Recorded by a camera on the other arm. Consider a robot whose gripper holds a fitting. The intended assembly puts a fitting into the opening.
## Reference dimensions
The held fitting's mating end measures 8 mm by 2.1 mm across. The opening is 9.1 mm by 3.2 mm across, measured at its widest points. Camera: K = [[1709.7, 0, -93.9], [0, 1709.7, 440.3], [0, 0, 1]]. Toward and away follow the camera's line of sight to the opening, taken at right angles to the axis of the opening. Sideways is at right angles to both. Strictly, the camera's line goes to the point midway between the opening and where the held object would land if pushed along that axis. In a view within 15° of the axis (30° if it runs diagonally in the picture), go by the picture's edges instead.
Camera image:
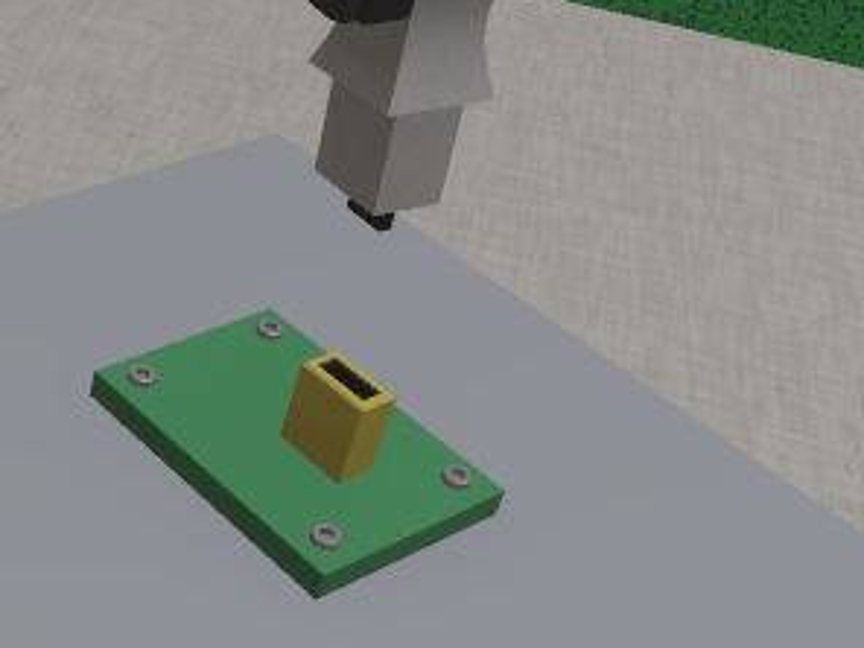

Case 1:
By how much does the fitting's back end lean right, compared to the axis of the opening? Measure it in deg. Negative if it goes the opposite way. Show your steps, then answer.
Leading end at x=368, y=218
30 mm back along its center line: x=413, y=20
If it were straight, that would be at x=428, y=28
The difference has a component of 16.4 px left
At about 7.68 px/mm, that's 16.4 / 7.68 = 2.1 mm
Its back end leans asin(2.1 / 30) = 4° that way, so its leading end points right
=> -4
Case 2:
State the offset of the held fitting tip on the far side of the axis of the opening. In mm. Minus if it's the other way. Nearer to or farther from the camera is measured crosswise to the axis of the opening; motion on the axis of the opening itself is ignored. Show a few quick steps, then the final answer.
Leading end at x=368, y=218, opening at x=349, y=378
Gap along the axis ≈ 26.4 mm
Pushed straight in, it lands at x=323, y=363
Its miss has a component of 7.3 px to the far side
Scale that way ≈ 3.73 px/mm
Offset = 7.3 / 3.73 = 2.0 mm
=> 2.0
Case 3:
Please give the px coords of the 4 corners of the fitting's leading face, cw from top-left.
x=347, y=207, x=358, y=205, x=389, y=230, x=378, y=232
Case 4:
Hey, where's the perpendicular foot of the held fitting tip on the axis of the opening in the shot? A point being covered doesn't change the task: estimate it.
x=396, y=233
